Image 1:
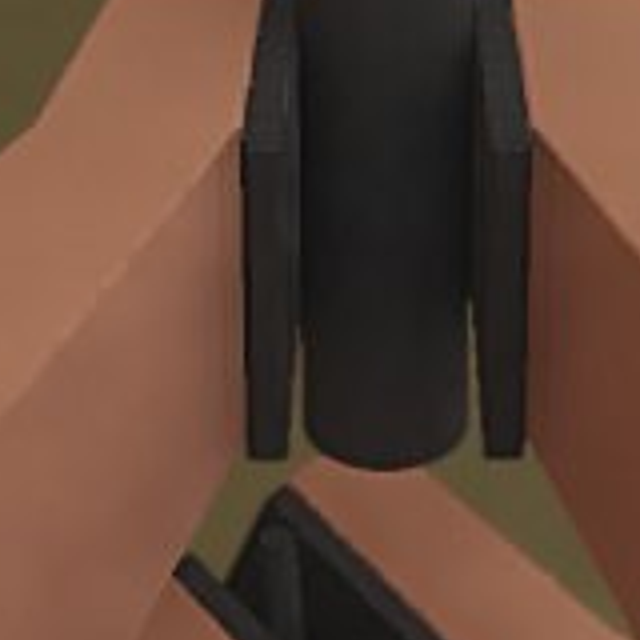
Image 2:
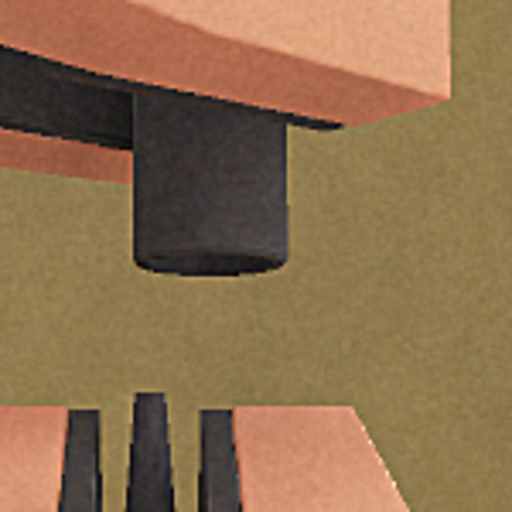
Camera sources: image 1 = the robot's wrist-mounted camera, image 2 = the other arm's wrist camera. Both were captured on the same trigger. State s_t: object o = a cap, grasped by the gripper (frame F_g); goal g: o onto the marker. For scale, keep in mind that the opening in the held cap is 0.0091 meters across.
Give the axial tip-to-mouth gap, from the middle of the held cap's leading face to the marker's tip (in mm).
9 mm

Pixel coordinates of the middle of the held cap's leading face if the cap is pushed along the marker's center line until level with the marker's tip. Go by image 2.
(211, 385)

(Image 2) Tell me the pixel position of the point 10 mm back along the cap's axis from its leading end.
(210, 129)

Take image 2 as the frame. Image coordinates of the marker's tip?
(150, 393)

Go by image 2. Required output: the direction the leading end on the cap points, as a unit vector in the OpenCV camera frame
[0.00, 0.99, -0.15]

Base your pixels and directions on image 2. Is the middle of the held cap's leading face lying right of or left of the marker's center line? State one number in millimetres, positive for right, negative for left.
4

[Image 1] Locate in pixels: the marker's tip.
(276, 537)

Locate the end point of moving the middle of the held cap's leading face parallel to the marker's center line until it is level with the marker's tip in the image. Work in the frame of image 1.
(385, 538)

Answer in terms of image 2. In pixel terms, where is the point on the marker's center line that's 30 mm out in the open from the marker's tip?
(150, 4)

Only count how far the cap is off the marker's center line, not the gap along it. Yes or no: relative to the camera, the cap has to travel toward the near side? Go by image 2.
No

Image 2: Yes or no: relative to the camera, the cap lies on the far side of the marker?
No

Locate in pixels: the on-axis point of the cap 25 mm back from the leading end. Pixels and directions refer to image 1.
(386, 79)

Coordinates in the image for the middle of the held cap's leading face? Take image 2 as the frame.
(210, 264)

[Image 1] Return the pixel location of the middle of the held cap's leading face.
(385, 426)

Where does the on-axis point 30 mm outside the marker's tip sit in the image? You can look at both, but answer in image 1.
(270, 132)
